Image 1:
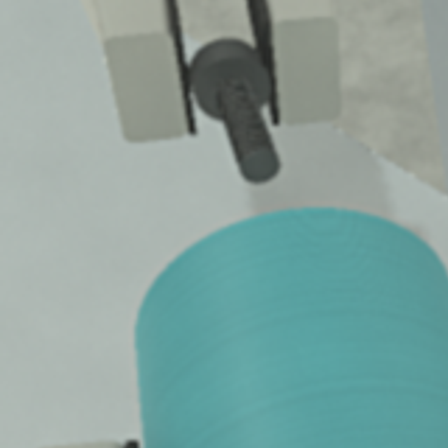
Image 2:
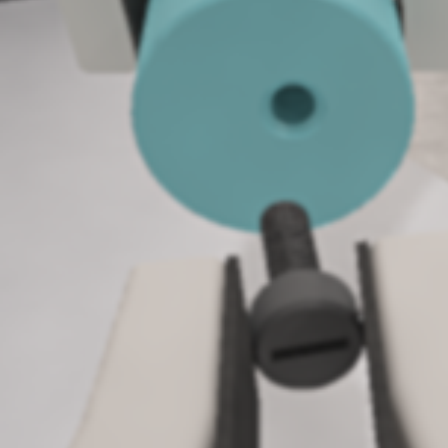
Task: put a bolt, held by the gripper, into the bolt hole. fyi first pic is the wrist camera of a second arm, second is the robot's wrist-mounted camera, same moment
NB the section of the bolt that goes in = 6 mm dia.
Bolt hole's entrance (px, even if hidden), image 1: [277, 322]
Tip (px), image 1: [260, 168]
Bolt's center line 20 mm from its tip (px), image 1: [231, 85]
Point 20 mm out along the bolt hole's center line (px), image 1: [256, 215]
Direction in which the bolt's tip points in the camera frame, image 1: [0.33, 0.70, -0.63]
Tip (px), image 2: [283, 220]
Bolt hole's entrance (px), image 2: [293, 109]
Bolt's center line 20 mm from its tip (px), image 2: [304, 323]
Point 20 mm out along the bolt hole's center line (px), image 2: [296, 184]
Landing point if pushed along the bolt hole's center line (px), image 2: [280, 106]
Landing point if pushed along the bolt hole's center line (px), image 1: [290, 317]
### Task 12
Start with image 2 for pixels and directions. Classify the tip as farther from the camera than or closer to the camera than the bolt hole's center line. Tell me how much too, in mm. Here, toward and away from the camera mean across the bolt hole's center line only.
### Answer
0 mm
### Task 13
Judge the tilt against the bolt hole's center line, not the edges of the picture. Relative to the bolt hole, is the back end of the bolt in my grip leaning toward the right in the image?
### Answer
Yes
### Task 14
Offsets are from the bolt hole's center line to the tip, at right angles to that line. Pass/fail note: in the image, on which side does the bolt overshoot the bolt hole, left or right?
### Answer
Left
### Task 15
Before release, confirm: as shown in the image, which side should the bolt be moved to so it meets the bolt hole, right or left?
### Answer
Right
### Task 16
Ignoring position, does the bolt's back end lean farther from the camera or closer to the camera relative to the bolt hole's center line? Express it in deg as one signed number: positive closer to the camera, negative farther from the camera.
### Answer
1
